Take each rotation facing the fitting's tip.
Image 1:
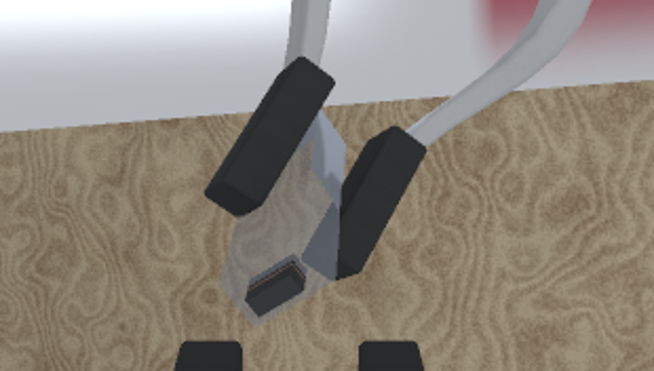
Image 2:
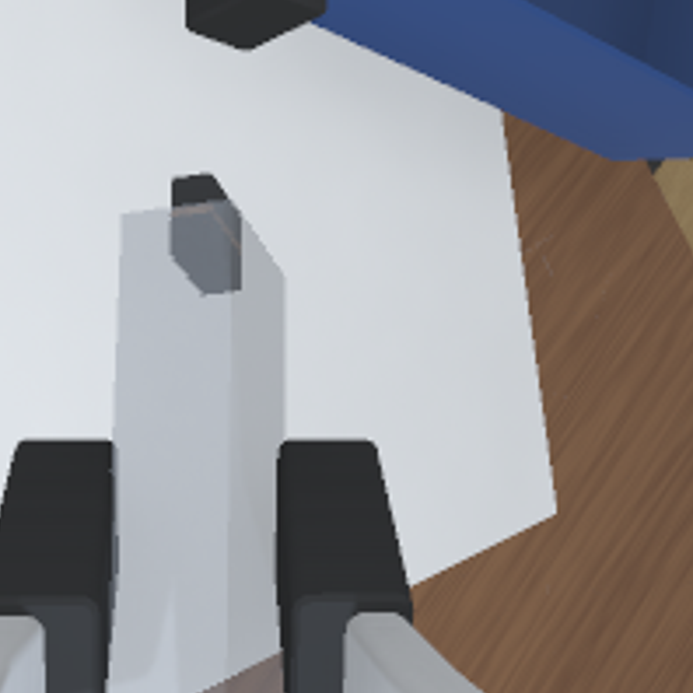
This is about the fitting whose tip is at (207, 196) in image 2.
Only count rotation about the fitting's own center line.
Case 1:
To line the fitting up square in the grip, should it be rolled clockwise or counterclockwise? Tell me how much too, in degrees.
counterclockwise, 19 degrees
